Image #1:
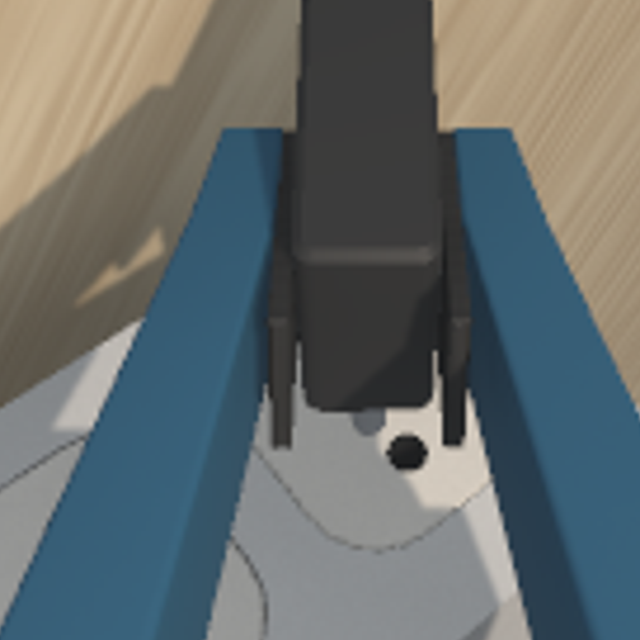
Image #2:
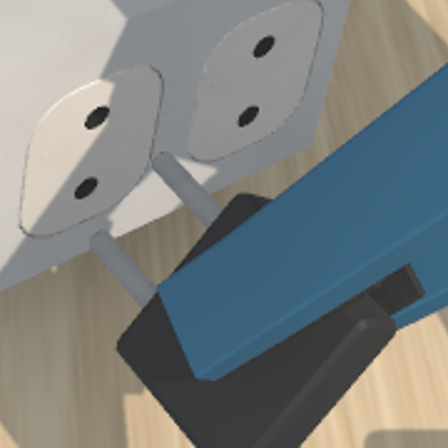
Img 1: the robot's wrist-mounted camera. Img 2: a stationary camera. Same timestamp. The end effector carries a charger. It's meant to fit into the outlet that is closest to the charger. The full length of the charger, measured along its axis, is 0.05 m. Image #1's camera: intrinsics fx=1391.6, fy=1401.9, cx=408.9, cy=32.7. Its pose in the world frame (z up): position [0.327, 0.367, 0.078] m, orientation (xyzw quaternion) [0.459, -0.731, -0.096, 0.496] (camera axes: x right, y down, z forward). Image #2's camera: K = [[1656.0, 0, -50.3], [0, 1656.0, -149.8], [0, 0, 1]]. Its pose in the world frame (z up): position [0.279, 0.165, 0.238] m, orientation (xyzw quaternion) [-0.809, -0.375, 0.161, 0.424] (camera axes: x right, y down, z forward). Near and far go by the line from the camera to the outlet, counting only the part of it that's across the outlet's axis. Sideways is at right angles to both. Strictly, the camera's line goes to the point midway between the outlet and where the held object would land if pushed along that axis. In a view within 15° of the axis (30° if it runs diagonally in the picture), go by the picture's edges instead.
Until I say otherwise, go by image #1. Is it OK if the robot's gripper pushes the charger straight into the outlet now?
Not yet. Twist the charger 38° anticlockwise, as seen from its back end. Then push it straight in.
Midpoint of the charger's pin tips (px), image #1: (369, 353)
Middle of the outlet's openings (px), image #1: (363, 400)
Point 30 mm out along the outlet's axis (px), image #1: (369, 283)
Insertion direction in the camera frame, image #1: [-0.05, 0.67, 0.74]
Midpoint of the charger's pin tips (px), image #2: (128, 198)
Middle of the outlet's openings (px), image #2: (91, 153)
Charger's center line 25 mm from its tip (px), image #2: (216, 296)
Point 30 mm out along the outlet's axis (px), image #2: (190, 264)
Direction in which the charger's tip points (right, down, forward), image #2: [-0.54, -0.55, 0.64]
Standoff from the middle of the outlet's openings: 12 mm
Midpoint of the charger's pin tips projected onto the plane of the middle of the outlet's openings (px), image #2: (89, 154)
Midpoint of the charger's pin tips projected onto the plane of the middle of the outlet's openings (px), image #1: (366, 398)
